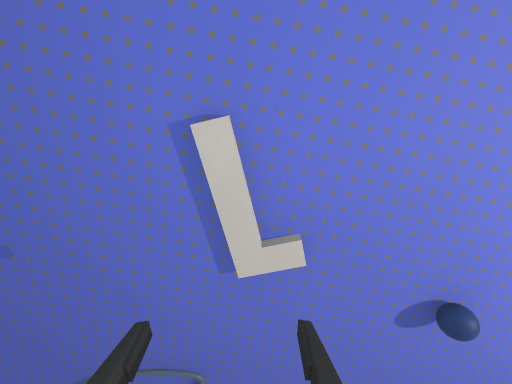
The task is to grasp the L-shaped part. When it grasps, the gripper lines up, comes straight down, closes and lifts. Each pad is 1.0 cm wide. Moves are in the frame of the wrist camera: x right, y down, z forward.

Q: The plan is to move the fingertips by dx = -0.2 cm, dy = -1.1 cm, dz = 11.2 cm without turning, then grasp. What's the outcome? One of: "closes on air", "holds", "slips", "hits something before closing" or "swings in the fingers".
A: hits something before closing

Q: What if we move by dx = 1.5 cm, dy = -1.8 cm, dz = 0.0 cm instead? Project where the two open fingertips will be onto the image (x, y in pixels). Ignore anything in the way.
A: [181, 290] and [327, 289]
